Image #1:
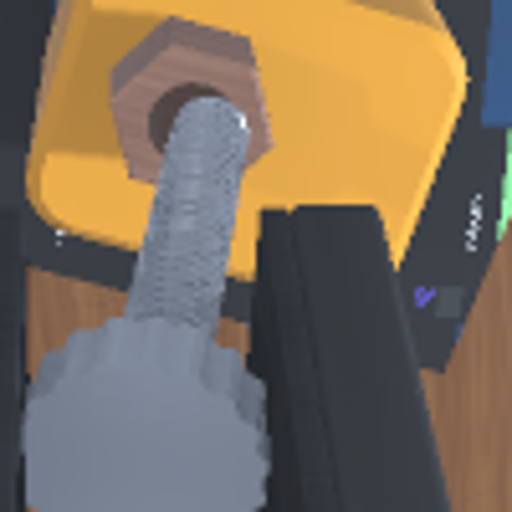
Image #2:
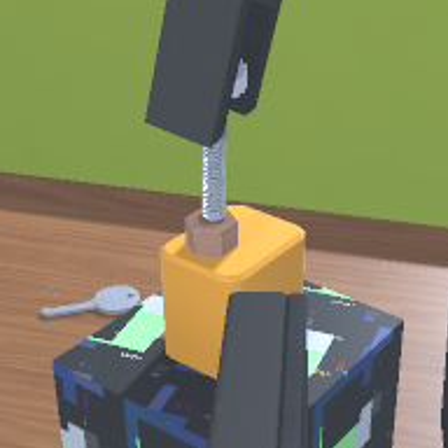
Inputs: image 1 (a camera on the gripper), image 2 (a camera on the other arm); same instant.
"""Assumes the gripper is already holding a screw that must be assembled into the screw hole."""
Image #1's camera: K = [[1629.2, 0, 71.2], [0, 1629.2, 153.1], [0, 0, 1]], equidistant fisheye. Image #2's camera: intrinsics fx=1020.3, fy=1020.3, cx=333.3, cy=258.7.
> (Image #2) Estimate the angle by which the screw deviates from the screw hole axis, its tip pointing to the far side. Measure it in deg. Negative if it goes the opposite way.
9
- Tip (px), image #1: (210, 129)
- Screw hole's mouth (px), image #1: (192, 125)
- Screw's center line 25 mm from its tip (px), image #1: (184, 254)
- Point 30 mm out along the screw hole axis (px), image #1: (203, 252)
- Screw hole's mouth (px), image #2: (211, 218)
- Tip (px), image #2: (214, 214)
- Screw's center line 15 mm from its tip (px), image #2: (214, 178)
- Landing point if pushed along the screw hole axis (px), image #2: (214, 216)
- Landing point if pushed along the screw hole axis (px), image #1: (210, 127)
